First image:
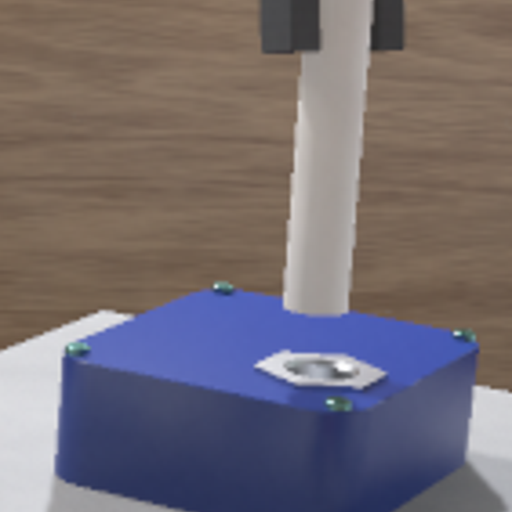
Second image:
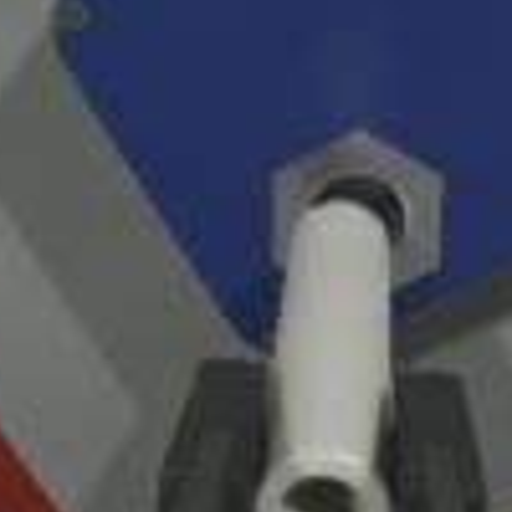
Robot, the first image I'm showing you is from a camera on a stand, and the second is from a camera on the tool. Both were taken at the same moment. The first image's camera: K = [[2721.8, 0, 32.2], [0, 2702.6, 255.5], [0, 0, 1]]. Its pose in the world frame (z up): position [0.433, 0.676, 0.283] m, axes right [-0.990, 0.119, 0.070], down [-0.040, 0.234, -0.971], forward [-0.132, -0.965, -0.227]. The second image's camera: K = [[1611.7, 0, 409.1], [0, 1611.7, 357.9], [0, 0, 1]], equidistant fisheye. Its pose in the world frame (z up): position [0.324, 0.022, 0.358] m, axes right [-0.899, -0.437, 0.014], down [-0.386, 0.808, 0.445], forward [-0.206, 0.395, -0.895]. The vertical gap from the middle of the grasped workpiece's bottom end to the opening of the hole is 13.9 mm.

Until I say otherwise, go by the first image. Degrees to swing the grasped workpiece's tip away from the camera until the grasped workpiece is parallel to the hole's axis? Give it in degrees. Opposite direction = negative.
1

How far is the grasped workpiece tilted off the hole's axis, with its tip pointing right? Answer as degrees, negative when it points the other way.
1

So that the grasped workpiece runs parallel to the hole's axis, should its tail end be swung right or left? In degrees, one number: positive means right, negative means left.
1

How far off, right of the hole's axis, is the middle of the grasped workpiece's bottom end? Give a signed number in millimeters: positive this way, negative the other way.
-3
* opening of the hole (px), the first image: [321, 369]
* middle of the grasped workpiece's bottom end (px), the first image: [315, 308]
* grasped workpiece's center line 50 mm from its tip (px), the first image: [332, 85]
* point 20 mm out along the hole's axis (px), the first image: [329, 282]
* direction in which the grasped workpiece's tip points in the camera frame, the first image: [-0.06, 0.98, 0.20]
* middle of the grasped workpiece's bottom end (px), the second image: [339, 247]
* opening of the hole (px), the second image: [357, 220]
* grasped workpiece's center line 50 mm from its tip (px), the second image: [329, 397]
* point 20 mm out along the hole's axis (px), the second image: [355, 271]
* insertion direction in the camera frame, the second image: [-0.01, -0.45, 0.90]
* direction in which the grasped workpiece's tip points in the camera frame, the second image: [-0.02, -0.42, 0.91]
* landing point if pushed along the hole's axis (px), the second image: [341, 213]
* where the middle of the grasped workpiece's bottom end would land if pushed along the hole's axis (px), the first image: [309, 368]

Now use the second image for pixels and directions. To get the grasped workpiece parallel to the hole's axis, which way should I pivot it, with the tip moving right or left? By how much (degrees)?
0°
